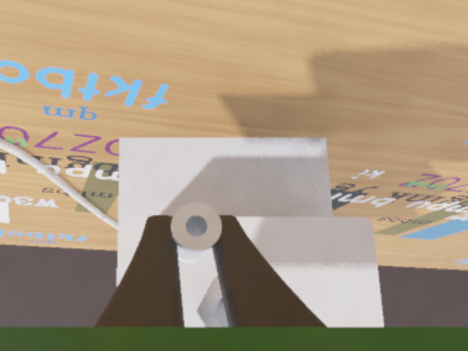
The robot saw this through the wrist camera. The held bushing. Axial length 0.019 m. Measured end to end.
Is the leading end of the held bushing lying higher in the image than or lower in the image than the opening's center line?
Higher
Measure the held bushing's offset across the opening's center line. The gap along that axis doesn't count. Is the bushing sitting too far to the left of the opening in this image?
Yes
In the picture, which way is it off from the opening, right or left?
left
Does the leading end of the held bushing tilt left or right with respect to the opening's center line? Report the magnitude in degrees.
0 degrees
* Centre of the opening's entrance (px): [234, 310]
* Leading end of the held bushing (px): [189, 247]
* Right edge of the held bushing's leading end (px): [204, 247]
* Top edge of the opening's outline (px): [233, 293]
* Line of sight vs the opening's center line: 11 degrees
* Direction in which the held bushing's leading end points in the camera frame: [0.00, 0.23, 0.97]
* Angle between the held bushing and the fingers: 42 degrees
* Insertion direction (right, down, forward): [0.00, 0.23, 0.97]
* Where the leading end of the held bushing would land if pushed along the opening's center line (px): [183, 264]
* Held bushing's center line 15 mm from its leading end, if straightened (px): [194, 231]
